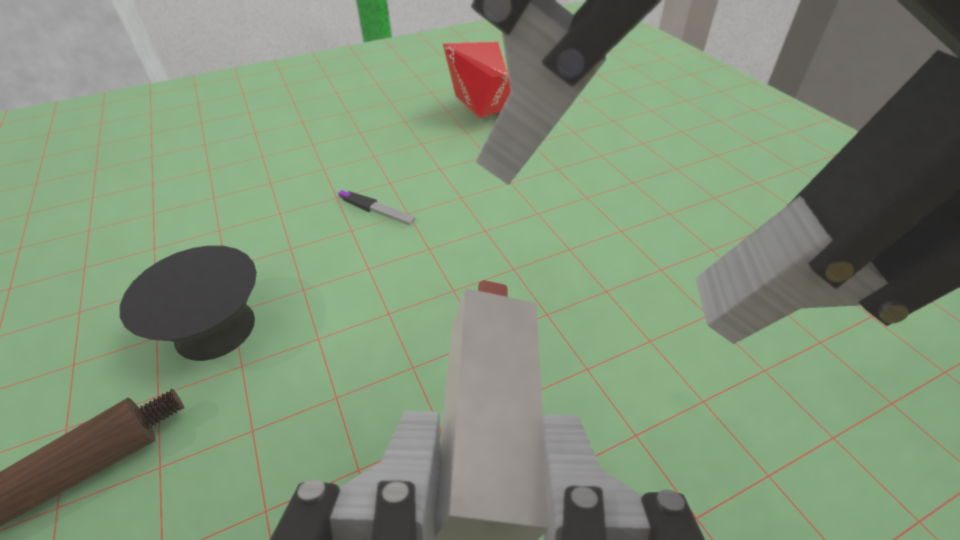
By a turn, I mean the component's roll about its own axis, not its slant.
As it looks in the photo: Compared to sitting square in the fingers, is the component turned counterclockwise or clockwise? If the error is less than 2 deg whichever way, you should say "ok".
clockwise
